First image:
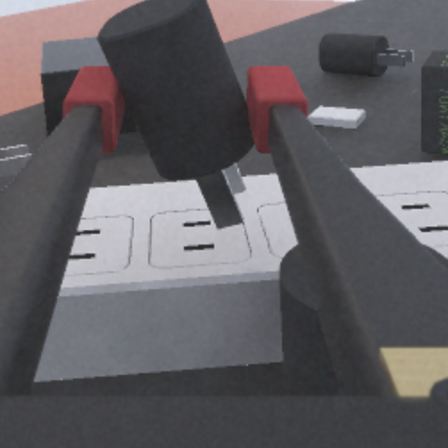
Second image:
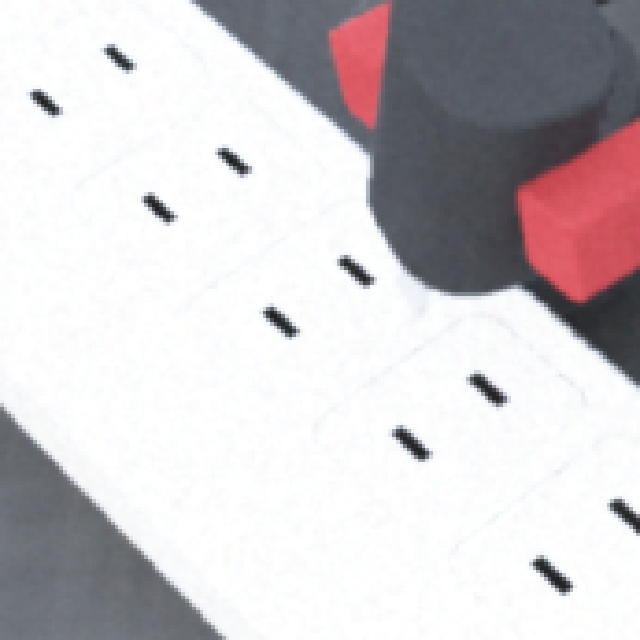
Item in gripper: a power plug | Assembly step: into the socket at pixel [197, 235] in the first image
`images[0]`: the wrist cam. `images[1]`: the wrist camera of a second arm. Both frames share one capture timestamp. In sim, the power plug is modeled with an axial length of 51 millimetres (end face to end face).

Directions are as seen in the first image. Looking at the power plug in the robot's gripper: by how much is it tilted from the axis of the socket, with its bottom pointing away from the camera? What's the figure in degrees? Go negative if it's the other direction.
+8

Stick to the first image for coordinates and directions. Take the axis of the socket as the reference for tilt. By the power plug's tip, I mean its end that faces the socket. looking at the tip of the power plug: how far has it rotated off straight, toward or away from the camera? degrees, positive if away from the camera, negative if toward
+8°

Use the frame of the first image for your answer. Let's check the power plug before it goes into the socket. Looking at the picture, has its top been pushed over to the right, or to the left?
Left

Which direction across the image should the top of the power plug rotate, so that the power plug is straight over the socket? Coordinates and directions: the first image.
Right

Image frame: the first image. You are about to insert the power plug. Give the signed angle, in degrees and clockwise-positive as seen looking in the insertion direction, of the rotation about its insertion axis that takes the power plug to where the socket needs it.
-11°

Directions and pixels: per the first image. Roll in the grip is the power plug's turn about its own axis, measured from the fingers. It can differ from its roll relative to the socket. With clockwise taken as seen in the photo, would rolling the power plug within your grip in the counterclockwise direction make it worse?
No

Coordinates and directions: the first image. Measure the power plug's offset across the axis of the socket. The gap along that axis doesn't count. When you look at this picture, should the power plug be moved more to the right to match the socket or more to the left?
left

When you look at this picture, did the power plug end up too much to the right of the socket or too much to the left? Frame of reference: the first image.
right

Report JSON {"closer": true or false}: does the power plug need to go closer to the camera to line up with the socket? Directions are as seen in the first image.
{"closer": false}

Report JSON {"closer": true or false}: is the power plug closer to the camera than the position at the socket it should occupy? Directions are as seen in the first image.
{"closer": true}

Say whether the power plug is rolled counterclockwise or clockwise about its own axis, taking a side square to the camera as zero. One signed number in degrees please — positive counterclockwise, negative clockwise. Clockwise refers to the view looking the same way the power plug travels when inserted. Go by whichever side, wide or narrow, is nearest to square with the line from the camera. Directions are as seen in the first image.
-16
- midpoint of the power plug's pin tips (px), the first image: [232, 209]
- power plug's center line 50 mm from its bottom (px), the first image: [151, 16]
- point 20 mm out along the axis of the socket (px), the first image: [192, 159]
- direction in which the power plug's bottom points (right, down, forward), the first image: [0.36, 0.88, 0.31]
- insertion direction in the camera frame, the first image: [0.07, 0.98, 0.20]
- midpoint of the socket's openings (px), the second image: [449, 416]
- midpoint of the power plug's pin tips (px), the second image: [454, 285]
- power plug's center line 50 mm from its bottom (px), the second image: [505, 40]
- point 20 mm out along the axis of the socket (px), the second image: [421, 315]
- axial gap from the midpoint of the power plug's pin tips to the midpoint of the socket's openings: 11 mm
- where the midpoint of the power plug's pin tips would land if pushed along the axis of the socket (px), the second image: [468, 339]
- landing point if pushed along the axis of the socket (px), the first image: [235, 251]

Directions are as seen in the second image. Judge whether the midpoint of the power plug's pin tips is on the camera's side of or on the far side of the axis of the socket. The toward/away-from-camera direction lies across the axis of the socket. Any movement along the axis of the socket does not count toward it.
far side
